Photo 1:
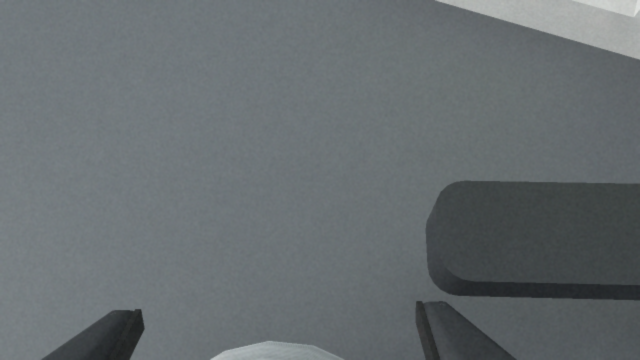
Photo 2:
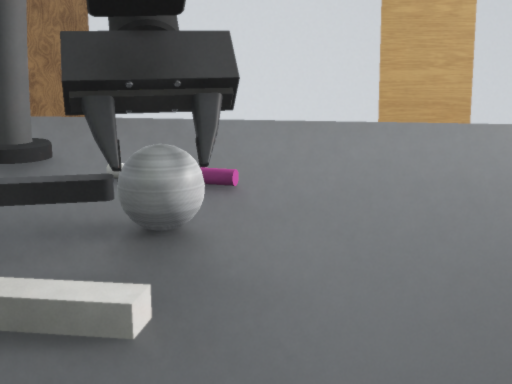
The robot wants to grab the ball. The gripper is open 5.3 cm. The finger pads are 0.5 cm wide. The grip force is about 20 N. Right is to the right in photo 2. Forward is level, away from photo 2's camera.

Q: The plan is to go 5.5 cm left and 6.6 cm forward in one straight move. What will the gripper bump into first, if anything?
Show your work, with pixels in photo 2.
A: Path of the gripper's tip: (161, 167) to (101, 153)
Height above the table: 5.2 cm to 5.2 cm
After 1.6 cm, a finger hits the ball at (186, 164).
Answer: The ball
